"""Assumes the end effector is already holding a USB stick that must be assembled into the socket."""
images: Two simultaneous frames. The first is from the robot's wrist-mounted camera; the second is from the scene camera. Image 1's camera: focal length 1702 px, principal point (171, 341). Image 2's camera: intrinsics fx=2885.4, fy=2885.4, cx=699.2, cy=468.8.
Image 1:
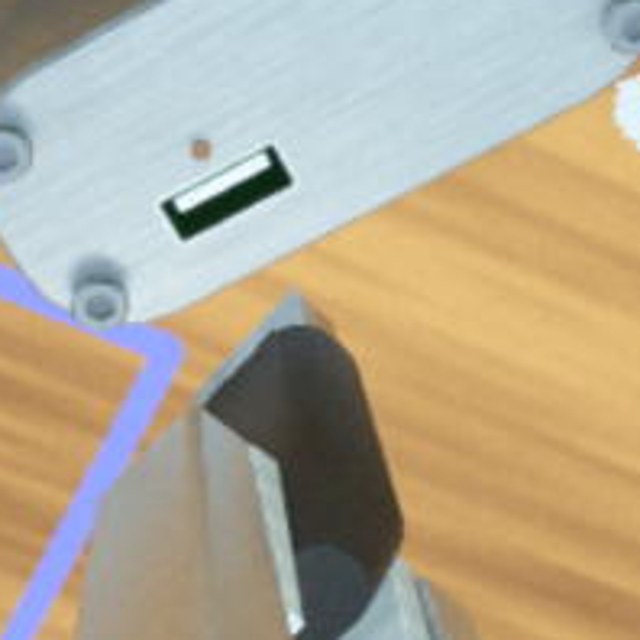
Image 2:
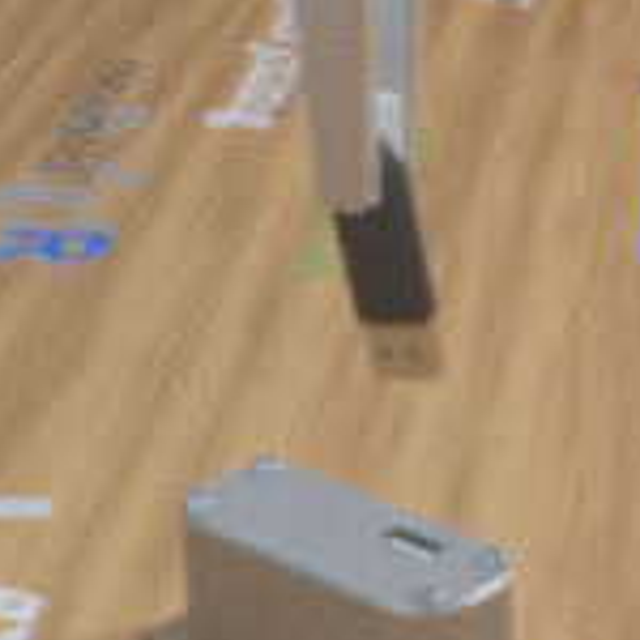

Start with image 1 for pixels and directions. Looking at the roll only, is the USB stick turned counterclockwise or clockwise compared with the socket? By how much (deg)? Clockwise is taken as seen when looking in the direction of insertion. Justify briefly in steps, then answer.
Across its tip, its midline runs from (210, 416) to (314, 305)
Matched to the socket, that would run from (194, 397) to (330, 325)
So it's rolled about 19° counterclockwise
So: Counterclockwise, 19°

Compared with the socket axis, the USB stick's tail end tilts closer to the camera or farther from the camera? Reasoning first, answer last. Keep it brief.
If it were straight, the USB stick would be seen about 29° from end-on
It's seen about 17° from end-on
Its tail end leans 29 - 17 = 12° closer to the camera, so its tip points farther from the camera
So: Closer
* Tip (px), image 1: (262, 361)
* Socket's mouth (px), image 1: (226, 193)
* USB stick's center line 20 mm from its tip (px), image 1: (273, 451)
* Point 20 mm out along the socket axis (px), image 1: (241, 286)
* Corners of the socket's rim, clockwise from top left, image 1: (158, 203), (272, 142), (295, 183), (182, 243)
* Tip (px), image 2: (410, 374)
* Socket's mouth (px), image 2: (413, 542)
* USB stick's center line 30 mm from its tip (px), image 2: (376, 222)
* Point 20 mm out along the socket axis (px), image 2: (411, 441)
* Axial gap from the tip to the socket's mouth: 32.4 mm
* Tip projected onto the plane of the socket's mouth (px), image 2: (414, 539)
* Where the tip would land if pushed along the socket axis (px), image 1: (235, 197)
